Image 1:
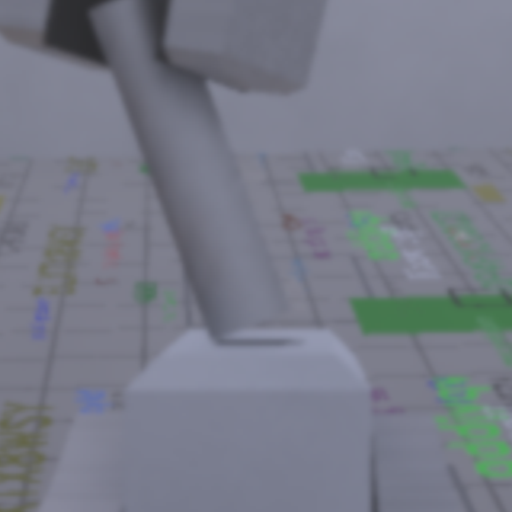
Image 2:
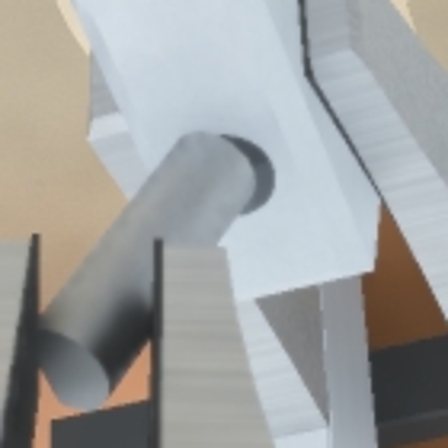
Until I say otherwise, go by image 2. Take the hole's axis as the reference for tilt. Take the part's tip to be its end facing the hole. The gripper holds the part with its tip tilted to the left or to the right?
The tip is tilted to the right.
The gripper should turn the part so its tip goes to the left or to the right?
So the tip goes to the left.
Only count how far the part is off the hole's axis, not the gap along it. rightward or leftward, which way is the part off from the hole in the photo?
leftward
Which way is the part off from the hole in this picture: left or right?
left
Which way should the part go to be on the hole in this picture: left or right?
right
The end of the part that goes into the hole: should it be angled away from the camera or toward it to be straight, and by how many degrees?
Away from the camera, 12.5°
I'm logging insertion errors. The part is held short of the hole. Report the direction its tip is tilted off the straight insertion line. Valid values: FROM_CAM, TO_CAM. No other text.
TO_CAM
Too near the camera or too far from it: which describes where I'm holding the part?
Too near the camera.
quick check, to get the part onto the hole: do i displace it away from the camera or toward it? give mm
away from the camera, 1 mm
